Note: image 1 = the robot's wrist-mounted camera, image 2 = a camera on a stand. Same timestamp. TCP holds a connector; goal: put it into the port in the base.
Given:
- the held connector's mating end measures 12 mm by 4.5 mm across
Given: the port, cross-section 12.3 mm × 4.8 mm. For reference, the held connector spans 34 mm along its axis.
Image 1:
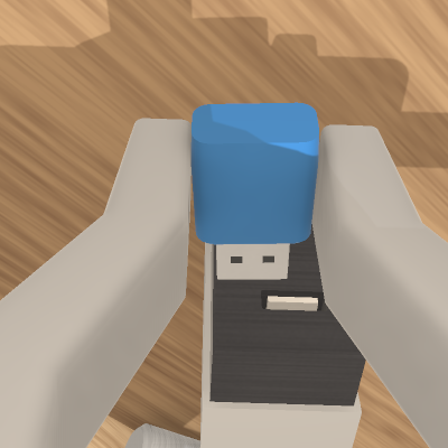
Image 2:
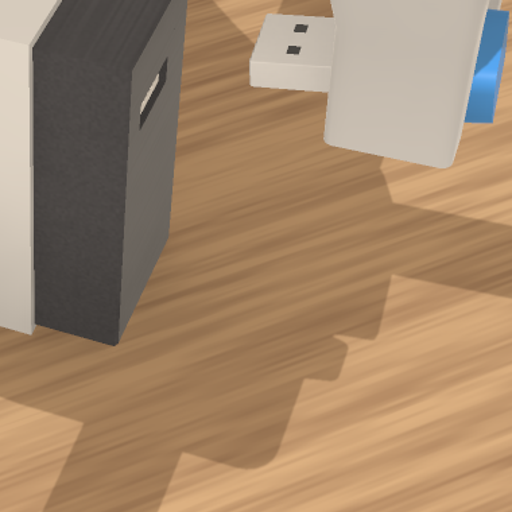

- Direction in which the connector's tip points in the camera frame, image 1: [0.03, 0.73, 0.68]
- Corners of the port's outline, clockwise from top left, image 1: (260, 289), (324, 291), (327, 311), (261, 309)

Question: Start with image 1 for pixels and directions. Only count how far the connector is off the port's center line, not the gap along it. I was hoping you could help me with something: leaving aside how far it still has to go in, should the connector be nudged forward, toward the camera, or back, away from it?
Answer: back
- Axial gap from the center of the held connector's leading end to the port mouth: 12 mm
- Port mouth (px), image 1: (293, 300)

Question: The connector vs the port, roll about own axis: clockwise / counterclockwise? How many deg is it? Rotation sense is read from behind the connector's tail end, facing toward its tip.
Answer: 0°
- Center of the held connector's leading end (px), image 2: (258, 49)
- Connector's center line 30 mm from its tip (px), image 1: (254, 141)
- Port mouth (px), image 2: (153, 93)
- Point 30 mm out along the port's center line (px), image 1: (313, 174)
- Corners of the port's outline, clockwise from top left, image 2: (167, 55), (166, 81), (139, 132), (140, 105)

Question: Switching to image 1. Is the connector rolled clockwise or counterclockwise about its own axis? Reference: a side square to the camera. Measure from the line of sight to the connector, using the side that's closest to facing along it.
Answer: Counterclockwise
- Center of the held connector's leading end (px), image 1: (251, 269)
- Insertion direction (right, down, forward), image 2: [-0.93, -0.26, 0.27]
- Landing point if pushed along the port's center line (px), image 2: (175, 30)
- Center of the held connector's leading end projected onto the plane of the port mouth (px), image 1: (246, 318)

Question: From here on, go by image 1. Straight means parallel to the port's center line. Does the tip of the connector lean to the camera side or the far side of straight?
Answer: It leans to the far side, by 8°.

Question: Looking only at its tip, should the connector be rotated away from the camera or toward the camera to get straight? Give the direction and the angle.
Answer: Toward the camera, 8°
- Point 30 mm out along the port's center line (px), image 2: (358, 141)

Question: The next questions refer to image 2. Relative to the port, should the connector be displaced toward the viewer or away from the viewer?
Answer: Toward the viewer

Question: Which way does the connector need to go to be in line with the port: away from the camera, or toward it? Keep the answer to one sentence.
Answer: It needs to go toward the camera.
